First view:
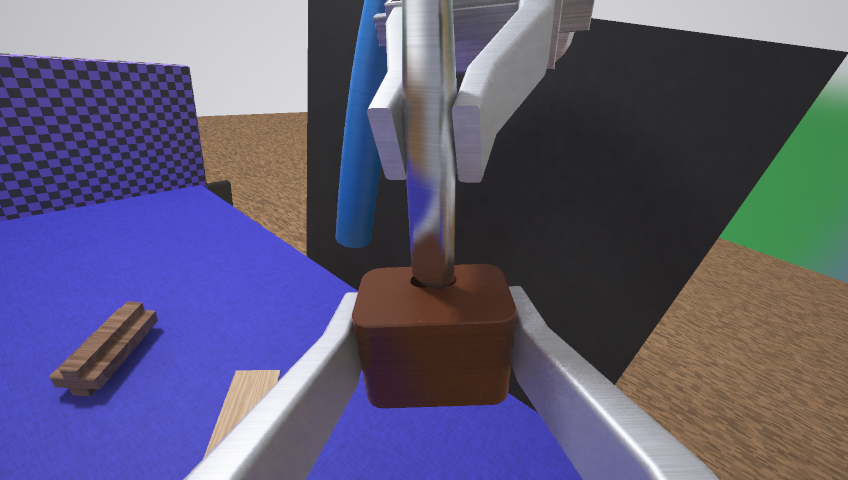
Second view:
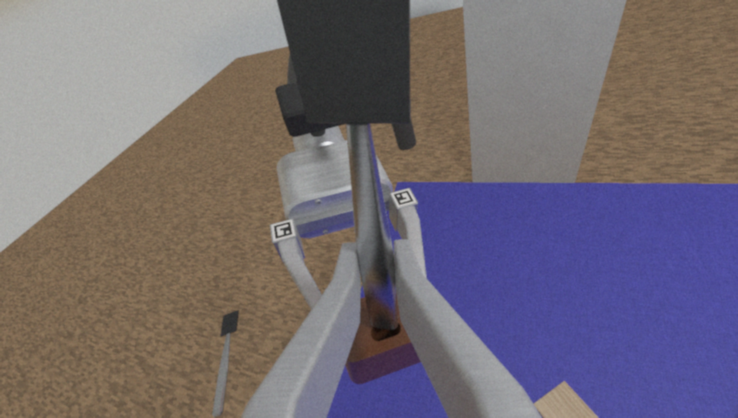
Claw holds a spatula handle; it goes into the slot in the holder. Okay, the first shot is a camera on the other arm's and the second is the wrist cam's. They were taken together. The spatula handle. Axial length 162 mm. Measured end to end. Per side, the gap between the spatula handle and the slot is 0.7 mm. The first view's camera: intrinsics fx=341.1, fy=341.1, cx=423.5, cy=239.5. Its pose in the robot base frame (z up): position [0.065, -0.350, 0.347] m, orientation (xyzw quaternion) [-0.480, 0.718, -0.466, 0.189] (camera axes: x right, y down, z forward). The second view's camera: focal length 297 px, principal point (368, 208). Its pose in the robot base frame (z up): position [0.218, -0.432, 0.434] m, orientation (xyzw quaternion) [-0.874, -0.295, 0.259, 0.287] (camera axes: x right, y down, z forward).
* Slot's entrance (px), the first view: (433, 279)
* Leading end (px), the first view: (433, 283)
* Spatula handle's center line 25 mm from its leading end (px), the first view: (431, 223)
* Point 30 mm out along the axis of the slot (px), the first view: (430, 205)
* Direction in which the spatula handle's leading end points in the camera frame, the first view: [0.03, 0.85, 0.52]
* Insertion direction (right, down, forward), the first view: [0.05, 0.88, 0.48]
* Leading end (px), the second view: (384, 325)
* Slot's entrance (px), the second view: (385, 330)
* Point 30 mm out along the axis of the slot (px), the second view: (384, 304)
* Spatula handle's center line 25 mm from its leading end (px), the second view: (381, 301)
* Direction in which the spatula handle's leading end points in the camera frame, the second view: [0.10, 0.74, 0.67]
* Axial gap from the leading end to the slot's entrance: 0.4 mm
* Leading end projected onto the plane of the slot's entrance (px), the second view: (384, 325)
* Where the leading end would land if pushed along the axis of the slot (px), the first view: (433, 284)

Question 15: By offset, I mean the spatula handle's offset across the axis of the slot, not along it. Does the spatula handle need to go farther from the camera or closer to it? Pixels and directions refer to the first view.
Farther from the camera, by 3.0 mm.

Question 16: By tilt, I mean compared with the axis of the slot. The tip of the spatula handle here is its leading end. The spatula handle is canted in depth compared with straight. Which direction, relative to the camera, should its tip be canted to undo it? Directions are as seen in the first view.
Toward the camera

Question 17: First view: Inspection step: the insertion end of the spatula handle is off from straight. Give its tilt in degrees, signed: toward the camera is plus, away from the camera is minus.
-3°

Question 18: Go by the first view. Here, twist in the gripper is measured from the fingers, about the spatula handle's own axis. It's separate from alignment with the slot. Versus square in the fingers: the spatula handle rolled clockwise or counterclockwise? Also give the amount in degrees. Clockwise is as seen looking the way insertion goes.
13 degrees clockwise

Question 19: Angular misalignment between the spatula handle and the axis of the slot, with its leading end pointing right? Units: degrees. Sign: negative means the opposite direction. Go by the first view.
-1

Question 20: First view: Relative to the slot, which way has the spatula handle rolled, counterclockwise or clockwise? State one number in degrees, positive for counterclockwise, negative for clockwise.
-29

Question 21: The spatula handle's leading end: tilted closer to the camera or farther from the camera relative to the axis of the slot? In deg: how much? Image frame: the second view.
3 degrees closer

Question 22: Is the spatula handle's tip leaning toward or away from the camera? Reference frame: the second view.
It's leaning toward the camera.
